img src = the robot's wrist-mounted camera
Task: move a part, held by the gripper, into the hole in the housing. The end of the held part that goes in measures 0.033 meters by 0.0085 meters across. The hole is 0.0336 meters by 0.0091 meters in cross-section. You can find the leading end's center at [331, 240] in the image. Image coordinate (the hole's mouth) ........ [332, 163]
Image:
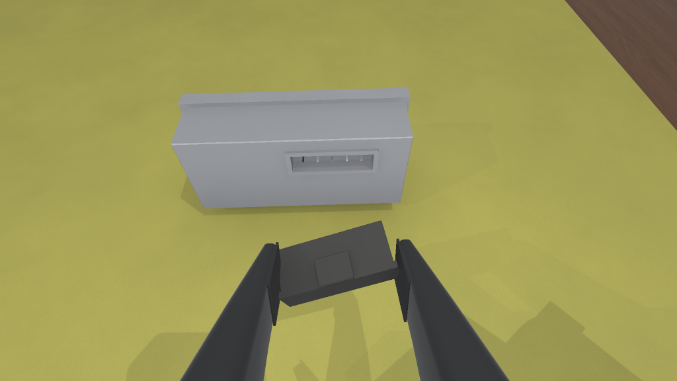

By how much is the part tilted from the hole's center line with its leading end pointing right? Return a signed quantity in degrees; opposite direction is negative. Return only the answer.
-9
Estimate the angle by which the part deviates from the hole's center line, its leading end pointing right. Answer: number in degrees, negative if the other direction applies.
-9
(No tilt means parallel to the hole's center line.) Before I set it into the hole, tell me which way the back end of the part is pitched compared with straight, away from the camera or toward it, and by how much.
Away from the camera by 5°
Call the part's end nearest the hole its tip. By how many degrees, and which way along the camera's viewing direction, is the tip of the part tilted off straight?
5° toward the camera
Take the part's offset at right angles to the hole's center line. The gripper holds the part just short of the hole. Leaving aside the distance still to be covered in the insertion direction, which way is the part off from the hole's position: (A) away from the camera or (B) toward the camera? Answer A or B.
B
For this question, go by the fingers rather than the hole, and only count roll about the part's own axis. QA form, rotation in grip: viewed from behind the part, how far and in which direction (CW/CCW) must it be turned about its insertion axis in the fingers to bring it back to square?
13° CW
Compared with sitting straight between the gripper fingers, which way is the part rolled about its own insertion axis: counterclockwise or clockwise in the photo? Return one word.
counterclockwise
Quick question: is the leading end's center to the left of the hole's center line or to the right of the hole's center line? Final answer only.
Left
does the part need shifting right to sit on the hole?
yes
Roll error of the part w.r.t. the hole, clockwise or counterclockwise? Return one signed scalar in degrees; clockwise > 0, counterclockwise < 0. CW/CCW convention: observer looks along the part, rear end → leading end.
-13
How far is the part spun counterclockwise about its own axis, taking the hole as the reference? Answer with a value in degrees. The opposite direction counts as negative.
+13
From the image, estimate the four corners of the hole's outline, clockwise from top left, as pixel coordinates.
[290, 156], [374, 154], [372, 169], [292, 172]
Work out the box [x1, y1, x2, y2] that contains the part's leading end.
[276, 219, 384, 259]
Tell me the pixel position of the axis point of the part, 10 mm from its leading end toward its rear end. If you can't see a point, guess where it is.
[337, 270]
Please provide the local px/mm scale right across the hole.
2.4
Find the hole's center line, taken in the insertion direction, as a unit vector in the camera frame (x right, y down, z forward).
[-0.02, -0.78, 0.62]
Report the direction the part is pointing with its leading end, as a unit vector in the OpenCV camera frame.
[-0.19, -0.82, 0.54]
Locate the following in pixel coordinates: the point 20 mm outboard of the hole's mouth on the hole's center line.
[333, 202]
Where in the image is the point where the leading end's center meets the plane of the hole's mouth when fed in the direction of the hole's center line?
[329, 142]
